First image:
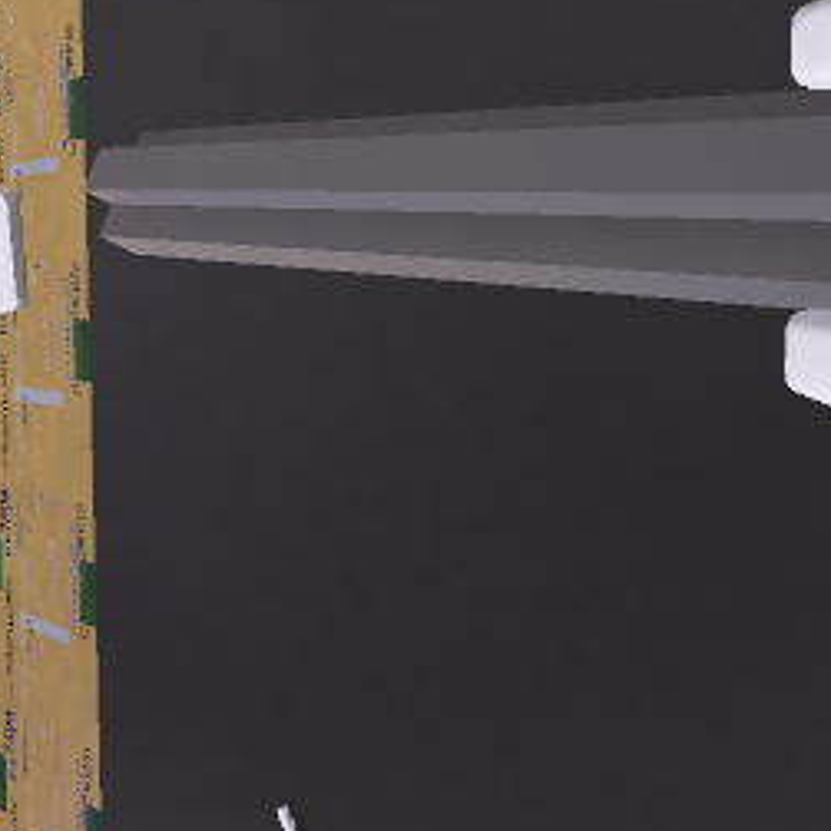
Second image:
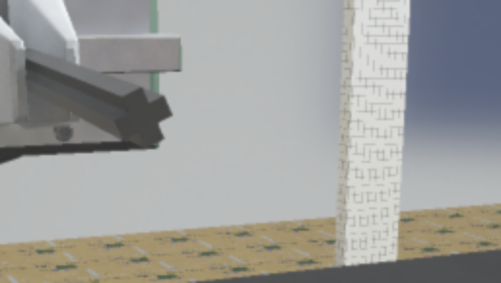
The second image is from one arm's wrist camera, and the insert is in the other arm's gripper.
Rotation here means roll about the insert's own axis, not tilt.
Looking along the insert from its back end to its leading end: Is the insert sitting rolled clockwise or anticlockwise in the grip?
clockwise
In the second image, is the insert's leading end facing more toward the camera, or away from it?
toward
